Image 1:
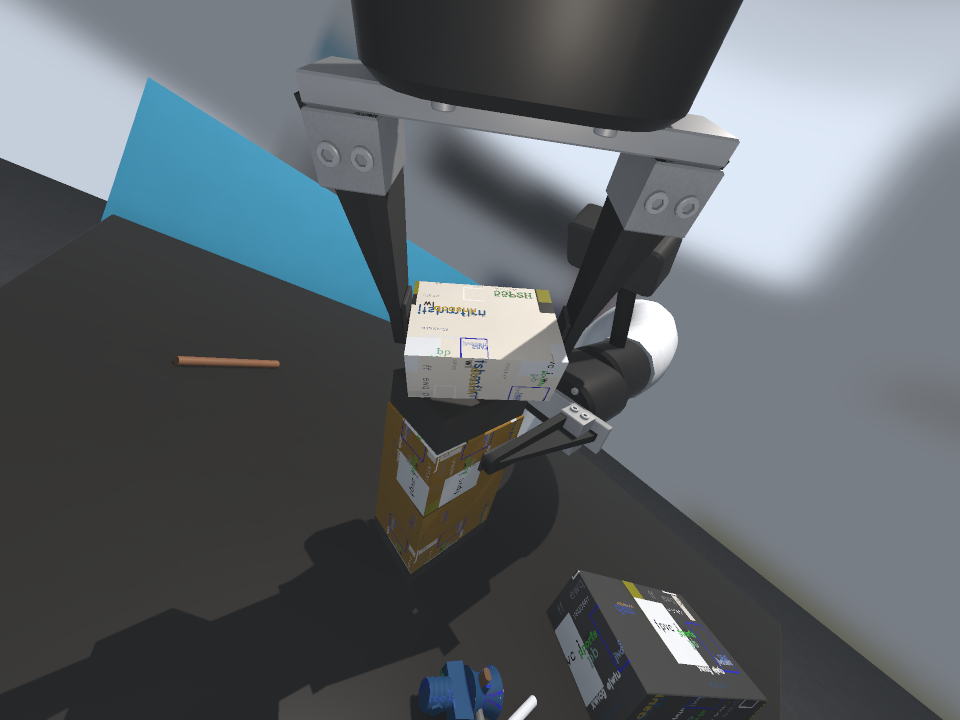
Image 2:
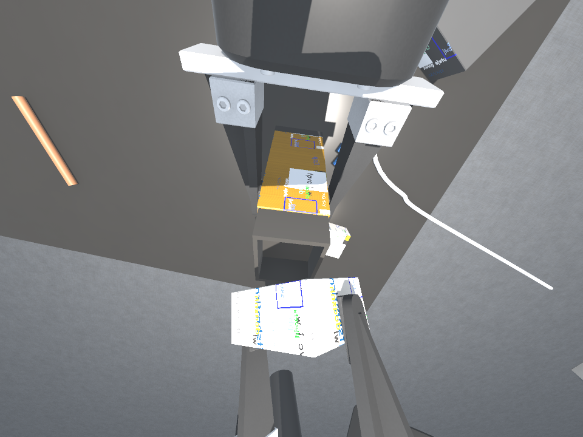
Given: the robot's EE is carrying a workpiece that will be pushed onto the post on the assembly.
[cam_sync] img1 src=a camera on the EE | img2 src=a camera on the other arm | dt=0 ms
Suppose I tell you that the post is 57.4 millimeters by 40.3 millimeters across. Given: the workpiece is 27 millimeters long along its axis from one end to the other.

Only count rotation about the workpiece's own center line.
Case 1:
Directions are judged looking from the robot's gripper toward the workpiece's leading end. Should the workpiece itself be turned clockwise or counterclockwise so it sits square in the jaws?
Clockwise
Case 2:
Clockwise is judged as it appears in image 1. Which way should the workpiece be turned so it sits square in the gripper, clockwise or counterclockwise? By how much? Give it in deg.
Clockwise, 5.6°
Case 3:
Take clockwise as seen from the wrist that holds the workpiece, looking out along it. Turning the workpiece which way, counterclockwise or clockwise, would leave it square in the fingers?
Clockwise
